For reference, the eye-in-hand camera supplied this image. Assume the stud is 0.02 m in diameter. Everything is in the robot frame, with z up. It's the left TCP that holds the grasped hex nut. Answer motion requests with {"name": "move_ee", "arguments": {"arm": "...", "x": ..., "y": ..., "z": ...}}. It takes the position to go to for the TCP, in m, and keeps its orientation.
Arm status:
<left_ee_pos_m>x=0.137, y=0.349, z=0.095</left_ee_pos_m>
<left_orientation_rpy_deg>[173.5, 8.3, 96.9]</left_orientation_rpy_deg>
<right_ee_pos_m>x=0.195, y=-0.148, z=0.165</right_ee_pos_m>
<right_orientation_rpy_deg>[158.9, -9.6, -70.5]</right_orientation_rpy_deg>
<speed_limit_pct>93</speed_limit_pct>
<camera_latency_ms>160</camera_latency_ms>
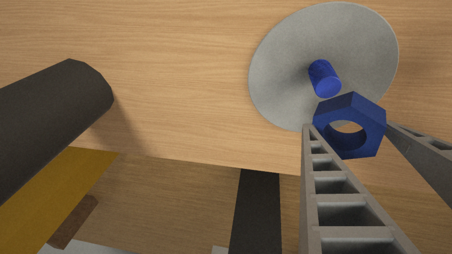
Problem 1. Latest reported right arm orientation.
[158.9, -9.6, -70.5]

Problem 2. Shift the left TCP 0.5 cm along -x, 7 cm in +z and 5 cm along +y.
{"name": "move_ee", "arguments": {"arm": "left", "x": 0.132, "y": 0.399, "z": 0.165}}
